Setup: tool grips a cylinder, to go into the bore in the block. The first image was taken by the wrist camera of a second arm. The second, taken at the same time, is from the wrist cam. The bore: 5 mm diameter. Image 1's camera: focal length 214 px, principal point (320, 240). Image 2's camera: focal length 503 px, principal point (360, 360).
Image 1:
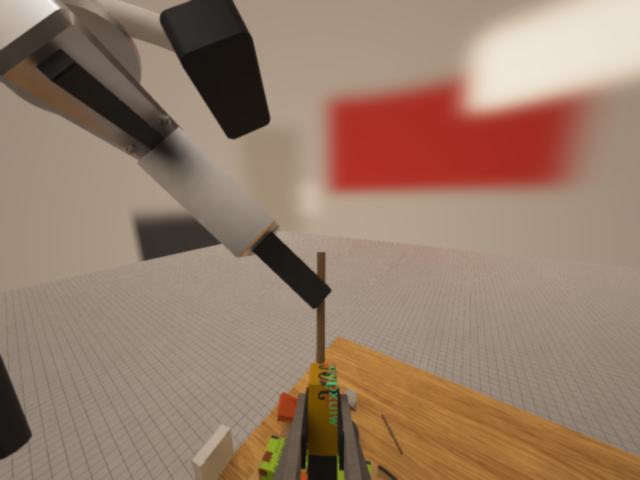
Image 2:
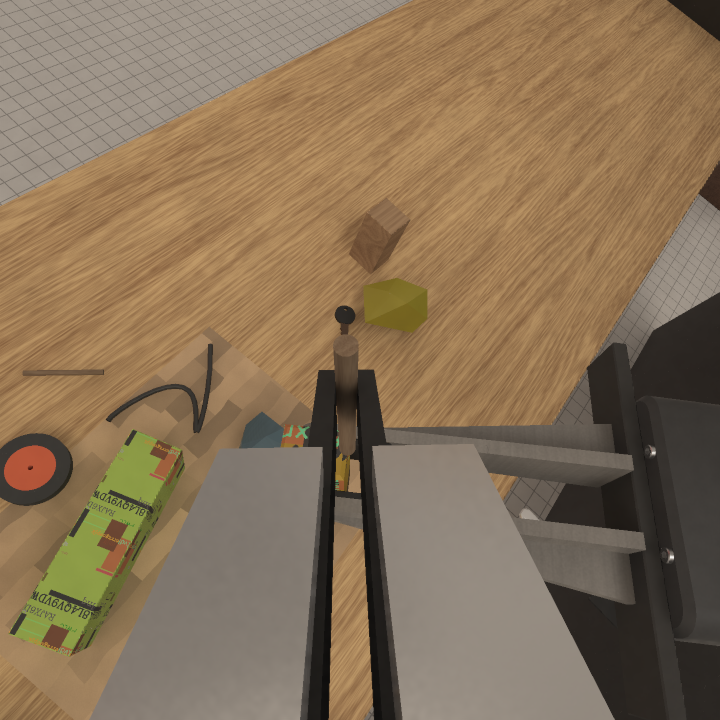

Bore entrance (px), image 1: (326, 374)
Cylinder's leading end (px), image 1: (320, 361)
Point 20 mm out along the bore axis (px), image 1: (326, 339)
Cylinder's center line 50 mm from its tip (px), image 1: (321, 271)
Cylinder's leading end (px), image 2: (347, 447)
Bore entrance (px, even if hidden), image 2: (323, 445)
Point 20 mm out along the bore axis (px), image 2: (320, 422)
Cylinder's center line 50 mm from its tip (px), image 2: (346, 371)
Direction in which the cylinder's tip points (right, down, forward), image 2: [-0.02, 0.47, 0.88]
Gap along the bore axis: 11.2 mm
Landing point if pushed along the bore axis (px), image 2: (347, 458)
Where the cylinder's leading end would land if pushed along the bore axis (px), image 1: (320, 382)
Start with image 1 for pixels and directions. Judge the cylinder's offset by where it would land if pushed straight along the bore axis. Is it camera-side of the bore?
Yes.
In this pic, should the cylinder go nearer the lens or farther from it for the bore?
Farther
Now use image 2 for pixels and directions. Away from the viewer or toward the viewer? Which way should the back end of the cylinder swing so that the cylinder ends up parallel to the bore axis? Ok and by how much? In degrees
0.0°
